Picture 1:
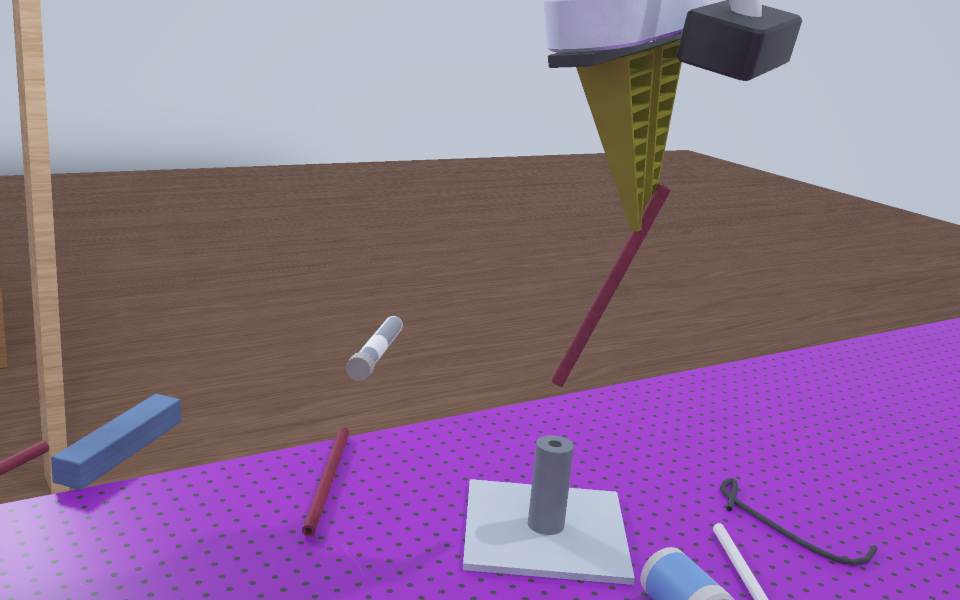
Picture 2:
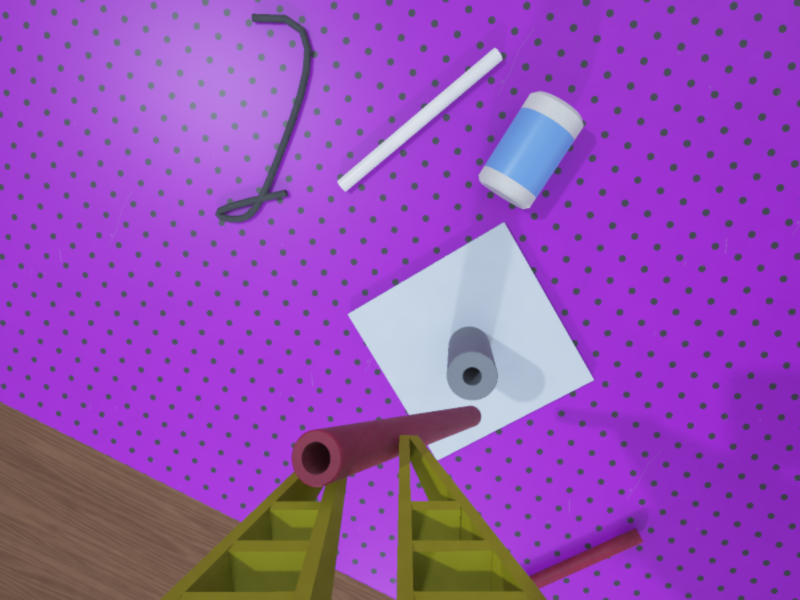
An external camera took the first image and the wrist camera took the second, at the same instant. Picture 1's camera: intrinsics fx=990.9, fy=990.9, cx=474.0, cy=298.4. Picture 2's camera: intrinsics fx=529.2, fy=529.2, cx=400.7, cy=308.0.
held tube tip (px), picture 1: (556, 382)
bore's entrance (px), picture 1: (555, 443)
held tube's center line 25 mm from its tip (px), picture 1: (577, 345)
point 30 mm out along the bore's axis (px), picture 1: (560, 396)
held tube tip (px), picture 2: (470, 416)
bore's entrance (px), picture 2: (472, 376)
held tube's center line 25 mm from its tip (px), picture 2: (457, 419)
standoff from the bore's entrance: 36 mm
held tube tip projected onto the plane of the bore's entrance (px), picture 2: (468, 385)
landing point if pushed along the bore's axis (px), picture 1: (550, 440)

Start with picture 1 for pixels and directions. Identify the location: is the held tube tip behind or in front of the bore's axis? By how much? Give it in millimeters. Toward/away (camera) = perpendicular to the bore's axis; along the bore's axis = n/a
behind, 3 mm

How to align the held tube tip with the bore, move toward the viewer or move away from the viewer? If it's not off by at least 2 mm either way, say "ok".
toward

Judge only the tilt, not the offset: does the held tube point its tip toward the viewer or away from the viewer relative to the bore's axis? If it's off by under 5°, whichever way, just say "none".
none

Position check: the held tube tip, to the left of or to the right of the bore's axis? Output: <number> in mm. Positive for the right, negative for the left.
-3

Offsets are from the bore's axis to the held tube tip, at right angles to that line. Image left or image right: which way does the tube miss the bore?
Image left
